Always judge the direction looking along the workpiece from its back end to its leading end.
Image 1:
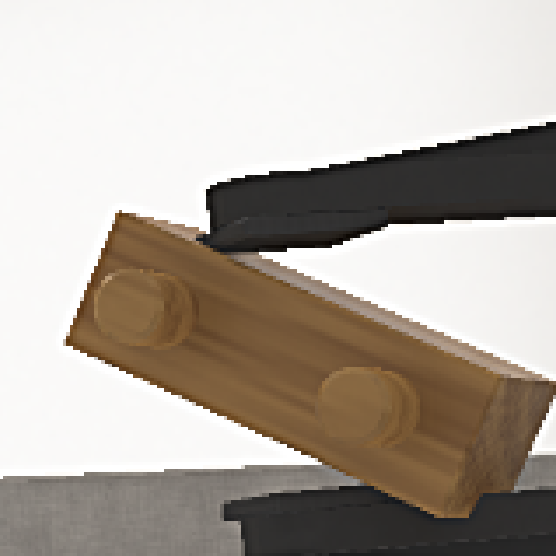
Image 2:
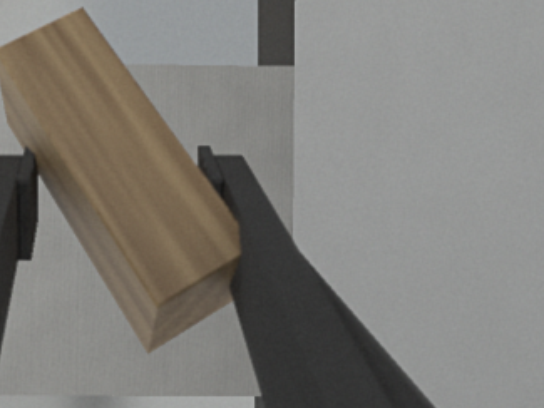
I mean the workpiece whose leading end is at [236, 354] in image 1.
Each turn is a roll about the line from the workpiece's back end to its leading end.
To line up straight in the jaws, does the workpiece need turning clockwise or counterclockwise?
Clockwise
